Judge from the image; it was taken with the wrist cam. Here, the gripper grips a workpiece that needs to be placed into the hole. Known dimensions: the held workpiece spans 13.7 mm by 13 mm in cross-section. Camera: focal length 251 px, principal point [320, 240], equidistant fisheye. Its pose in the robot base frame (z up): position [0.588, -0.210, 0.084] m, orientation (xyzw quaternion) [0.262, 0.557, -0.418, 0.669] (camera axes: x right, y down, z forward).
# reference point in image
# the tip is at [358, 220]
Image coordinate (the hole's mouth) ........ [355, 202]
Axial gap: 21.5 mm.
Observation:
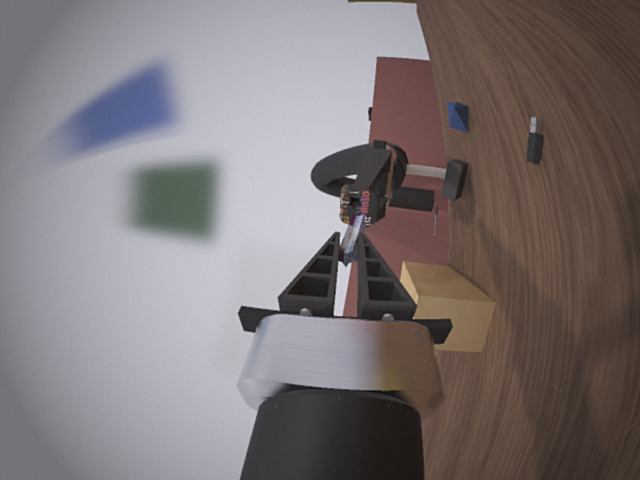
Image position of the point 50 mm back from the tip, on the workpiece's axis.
[346, 257]
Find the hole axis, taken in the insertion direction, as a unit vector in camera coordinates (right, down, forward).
[0.11, -0.53, 0.84]
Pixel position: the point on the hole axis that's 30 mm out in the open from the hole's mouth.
[355, 218]
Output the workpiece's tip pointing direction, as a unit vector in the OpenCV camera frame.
[0.28, -0.51, 0.81]
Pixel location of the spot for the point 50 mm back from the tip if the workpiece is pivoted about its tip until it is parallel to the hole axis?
[359, 257]
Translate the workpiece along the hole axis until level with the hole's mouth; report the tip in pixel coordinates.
[357, 209]
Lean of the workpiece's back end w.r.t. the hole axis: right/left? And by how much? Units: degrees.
Left, 9.5°
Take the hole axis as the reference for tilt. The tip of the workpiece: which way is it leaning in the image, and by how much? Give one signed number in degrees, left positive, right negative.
-9.5°
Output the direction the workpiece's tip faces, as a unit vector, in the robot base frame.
[0.00, -1.00, -0.01]
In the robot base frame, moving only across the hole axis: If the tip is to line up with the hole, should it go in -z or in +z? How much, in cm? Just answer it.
+z, 0.23 cm
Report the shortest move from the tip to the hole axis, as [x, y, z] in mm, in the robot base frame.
[-6.1, 0.4, 2.3]
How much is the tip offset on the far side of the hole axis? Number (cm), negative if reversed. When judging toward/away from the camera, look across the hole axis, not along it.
0.62
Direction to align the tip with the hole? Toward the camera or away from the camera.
Toward
